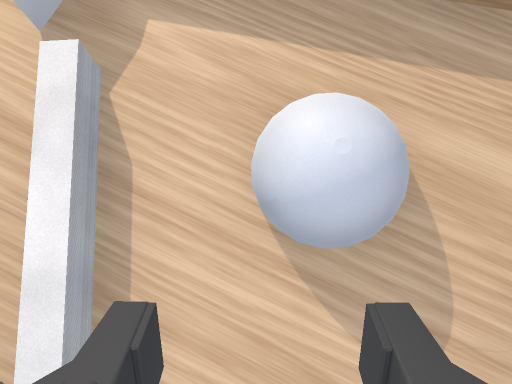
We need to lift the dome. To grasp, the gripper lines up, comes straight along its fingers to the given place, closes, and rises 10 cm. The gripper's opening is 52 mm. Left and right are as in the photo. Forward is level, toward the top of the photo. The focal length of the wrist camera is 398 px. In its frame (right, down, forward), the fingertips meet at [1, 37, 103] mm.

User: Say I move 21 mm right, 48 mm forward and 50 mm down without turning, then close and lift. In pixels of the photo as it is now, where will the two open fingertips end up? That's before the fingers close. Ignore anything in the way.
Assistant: [248, 195] and [375, 196]

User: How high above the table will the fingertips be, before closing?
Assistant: 14 mm

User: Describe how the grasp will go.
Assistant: A finger hits the dome on the way in.

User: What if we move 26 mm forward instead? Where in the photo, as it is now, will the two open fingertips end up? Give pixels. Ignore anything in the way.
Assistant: [165, 235] and [356, 235]
